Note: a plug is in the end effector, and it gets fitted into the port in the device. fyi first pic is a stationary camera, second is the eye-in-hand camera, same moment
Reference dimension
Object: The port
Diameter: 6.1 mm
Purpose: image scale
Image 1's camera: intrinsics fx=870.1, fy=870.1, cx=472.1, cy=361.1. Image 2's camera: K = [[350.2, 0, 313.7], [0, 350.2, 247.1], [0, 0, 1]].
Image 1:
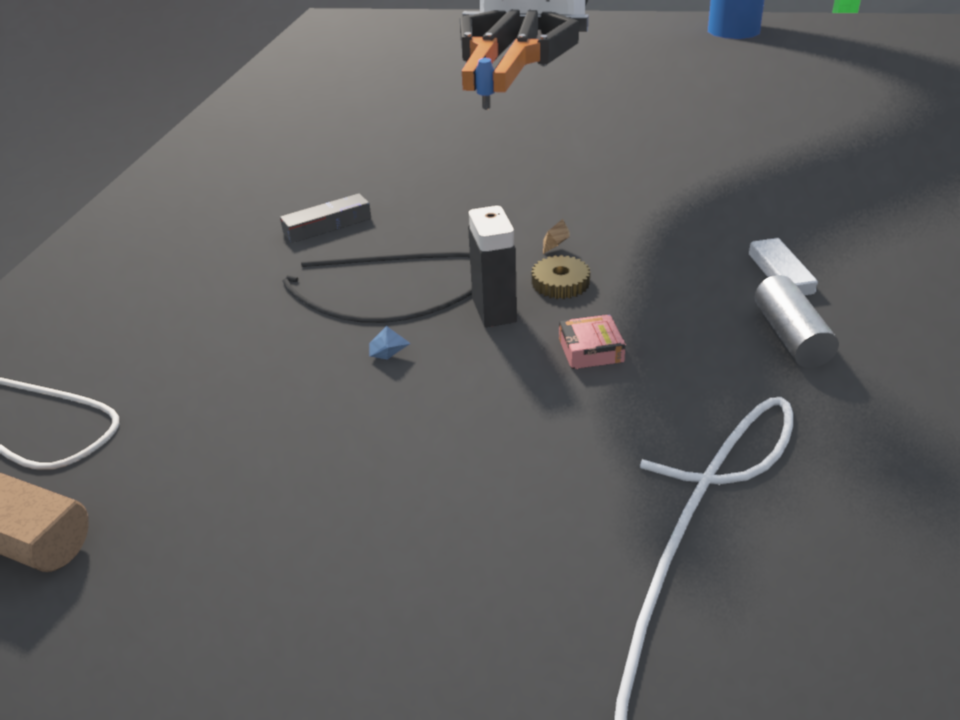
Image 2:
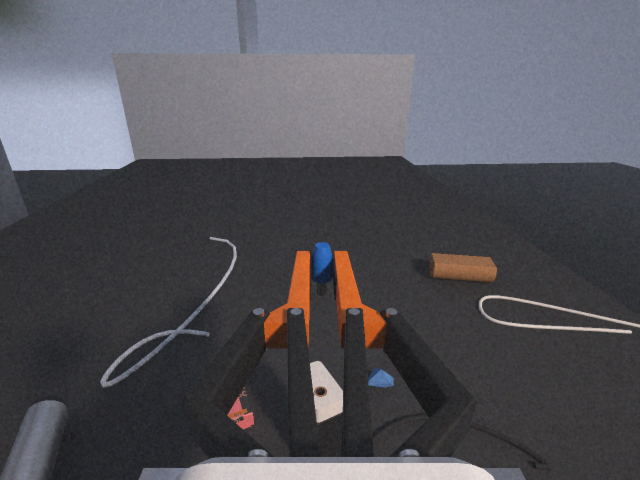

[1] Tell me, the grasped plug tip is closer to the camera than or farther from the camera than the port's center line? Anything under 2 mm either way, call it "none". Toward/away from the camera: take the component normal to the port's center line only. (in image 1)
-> none
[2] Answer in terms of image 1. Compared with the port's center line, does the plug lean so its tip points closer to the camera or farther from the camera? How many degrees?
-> 0 degrees
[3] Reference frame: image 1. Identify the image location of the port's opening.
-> (490, 215)
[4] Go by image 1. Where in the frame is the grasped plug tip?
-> (486, 108)
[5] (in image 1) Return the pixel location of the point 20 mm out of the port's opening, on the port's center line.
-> (489, 189)
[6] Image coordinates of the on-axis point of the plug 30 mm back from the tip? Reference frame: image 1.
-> (484, 62)
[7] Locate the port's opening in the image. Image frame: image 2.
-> (320, 391)
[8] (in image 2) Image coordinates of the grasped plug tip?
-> (321, 294)
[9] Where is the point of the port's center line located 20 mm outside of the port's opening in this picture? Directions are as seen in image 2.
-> (320, 369)
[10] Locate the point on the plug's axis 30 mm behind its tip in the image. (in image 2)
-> (322, 247)
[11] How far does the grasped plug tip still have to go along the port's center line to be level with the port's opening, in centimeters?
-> 7.8 cm
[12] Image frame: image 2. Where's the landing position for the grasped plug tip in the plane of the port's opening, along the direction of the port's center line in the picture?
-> (320, 391)
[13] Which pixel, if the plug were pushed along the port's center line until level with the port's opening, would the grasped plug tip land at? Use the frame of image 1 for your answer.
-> (490, 215)
